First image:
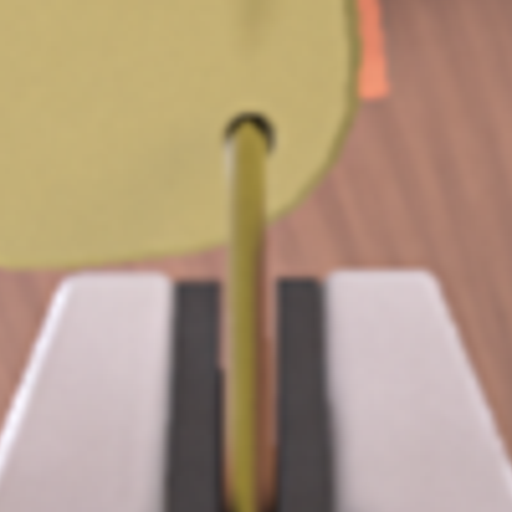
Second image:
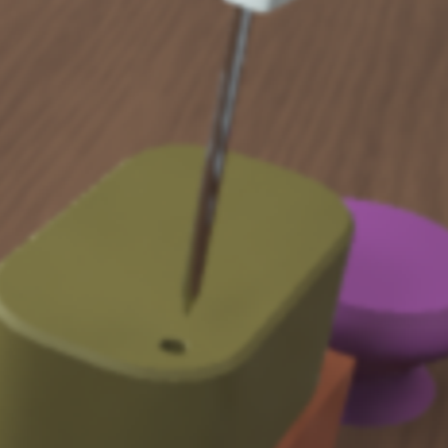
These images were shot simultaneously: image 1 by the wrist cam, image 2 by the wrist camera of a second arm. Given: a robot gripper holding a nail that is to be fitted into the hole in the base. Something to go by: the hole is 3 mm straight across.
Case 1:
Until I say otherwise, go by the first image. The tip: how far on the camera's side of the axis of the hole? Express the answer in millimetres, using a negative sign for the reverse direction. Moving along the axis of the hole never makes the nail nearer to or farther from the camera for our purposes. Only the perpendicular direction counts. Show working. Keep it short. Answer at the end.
The first image: tip at (246, 123), hole at (250, 137)
The second image: tip at (186, 315), hole at (173, 345)
Let g be the gap along the axis, d the offset away from the first image's camera, and s the offset to the right in the first image
s ≈ -0.2 mm
In the first image it looks -0.8 mm out along the axis: 0.4 g + 0.92 d = -0.8
In the second image it looks 3.3 mm out along the axis: 0.85 g - 0.47 d - 0.23 s = 3.3
Solving: g = 2.7 mm, d = -2.0 mm
Answer: +2.0
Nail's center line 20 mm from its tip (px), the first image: (247, 290)
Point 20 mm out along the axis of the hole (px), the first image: (252, 301)
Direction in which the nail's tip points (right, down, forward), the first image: [0.03, -0.58, 0.82]
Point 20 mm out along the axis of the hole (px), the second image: (205, 174)
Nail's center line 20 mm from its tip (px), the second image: (218, 142)
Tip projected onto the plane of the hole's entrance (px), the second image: (181, 337)
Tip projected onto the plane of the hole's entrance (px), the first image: (246, 104)
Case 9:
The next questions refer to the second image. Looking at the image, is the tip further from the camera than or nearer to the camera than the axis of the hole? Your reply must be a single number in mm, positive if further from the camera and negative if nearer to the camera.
+1.9
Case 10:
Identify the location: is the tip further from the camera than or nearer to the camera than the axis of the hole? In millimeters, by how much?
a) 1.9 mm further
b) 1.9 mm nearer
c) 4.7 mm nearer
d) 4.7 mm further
a
